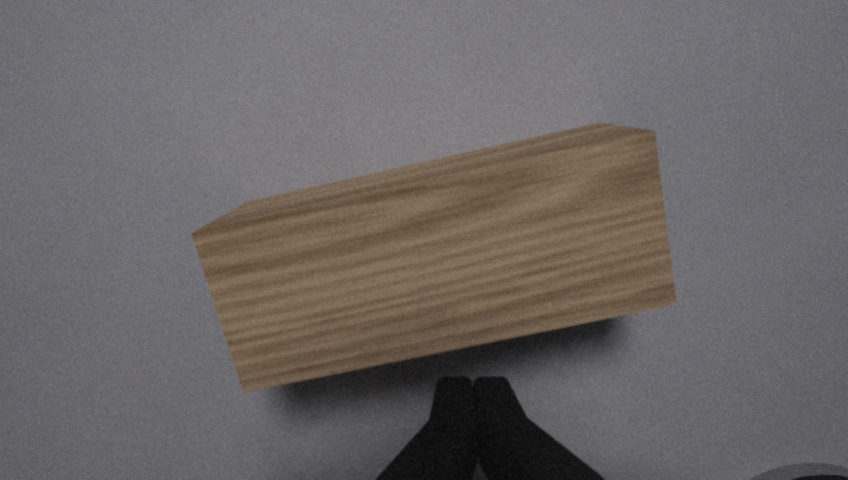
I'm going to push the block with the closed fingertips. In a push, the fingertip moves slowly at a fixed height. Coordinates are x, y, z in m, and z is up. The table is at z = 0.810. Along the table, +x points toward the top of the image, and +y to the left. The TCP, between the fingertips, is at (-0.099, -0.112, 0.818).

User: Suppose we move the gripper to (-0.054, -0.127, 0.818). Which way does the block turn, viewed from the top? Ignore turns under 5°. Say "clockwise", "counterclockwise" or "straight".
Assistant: counterclockwise

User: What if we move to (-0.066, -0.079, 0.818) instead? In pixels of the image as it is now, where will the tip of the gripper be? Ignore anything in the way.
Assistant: (326, 266)
